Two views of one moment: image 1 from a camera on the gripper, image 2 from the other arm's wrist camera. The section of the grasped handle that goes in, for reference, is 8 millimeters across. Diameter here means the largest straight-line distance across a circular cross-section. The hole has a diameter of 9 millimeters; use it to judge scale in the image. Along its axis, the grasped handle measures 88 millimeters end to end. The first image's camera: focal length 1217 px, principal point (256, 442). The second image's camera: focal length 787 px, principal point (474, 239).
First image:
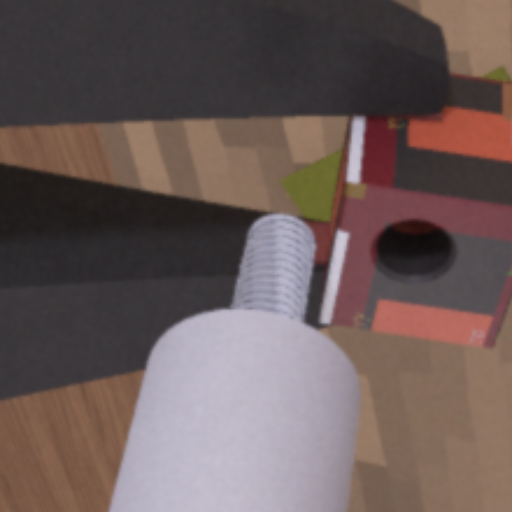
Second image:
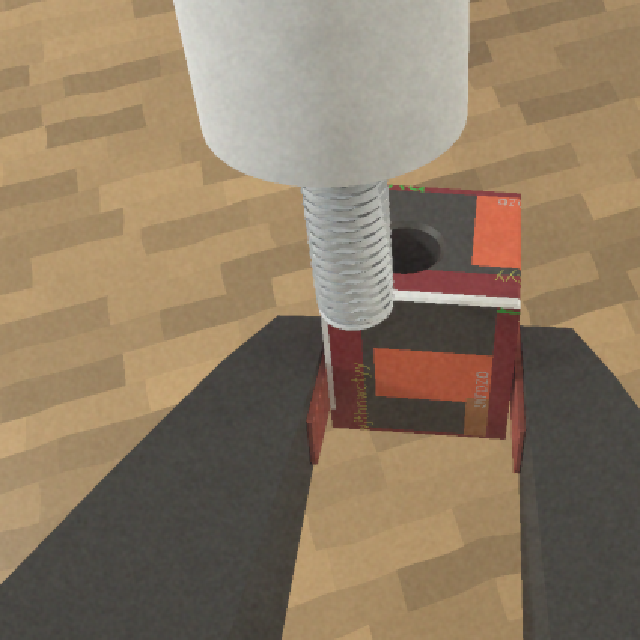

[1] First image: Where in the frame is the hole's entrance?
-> (413, 252)

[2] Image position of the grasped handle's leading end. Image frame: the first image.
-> (281, 239)

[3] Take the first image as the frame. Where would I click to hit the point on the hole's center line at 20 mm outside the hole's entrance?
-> (407, 376)

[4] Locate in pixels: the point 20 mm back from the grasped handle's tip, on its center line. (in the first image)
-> (257, 364)

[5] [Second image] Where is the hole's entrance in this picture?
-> (404, 246)

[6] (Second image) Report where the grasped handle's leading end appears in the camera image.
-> (356, 304)

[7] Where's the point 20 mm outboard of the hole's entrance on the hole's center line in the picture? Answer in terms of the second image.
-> (402, 102)

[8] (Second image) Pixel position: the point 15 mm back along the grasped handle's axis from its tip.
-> (344, 188)

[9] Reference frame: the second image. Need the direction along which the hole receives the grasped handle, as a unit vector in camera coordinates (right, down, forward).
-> [-0.05, 0.78, 0.63]

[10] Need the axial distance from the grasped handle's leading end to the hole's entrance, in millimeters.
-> 4.7 mm

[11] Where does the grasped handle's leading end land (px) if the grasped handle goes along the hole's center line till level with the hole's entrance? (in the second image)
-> (358, 336)

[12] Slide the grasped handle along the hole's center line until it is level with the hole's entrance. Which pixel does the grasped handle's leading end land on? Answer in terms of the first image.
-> (285, 212)

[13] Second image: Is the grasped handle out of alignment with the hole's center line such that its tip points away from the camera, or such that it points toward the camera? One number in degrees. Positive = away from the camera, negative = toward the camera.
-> +1

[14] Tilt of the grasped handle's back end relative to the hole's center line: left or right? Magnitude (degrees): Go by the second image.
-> left, 1°

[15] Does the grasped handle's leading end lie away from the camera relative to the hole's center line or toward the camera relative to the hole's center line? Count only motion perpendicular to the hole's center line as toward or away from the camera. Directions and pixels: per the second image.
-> toward

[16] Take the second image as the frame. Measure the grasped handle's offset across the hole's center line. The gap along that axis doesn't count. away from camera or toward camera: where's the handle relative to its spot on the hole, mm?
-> toward camera, 15.0 mm

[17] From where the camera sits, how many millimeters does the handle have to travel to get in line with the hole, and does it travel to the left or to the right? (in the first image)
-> 15.4 mm, to the right
